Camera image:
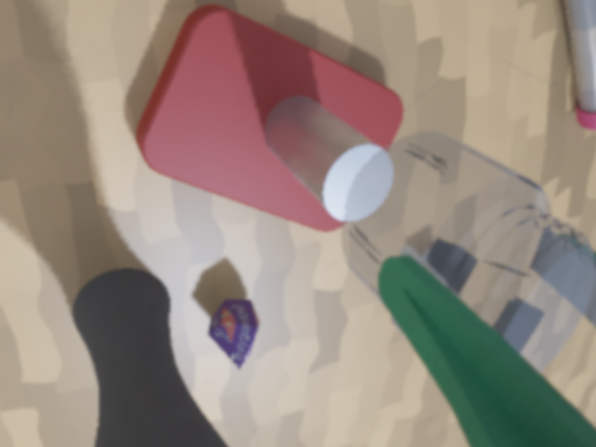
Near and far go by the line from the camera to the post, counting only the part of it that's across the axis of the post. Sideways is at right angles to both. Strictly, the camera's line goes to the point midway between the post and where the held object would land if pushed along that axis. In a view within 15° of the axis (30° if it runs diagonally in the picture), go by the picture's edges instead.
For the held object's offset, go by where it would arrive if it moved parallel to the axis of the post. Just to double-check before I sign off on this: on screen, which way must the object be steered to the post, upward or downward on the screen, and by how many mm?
Downward, 2.9 mm
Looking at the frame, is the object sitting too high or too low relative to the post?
Too high
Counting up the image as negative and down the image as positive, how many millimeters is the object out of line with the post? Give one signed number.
-2.9 mm
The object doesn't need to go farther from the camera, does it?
Yes, it does.
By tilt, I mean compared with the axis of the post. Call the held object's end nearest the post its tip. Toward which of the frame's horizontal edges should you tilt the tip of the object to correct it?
Toward the top edge
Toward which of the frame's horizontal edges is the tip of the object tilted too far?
Toward the bottom edge
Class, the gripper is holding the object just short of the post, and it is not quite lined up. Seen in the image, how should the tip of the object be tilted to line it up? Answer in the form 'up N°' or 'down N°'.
up 2°
